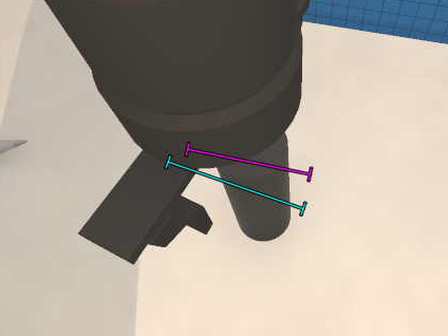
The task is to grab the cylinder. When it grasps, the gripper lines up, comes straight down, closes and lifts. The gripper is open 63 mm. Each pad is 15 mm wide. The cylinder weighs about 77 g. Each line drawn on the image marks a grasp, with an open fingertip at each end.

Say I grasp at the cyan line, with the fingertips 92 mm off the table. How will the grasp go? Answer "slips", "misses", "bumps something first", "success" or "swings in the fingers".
misses
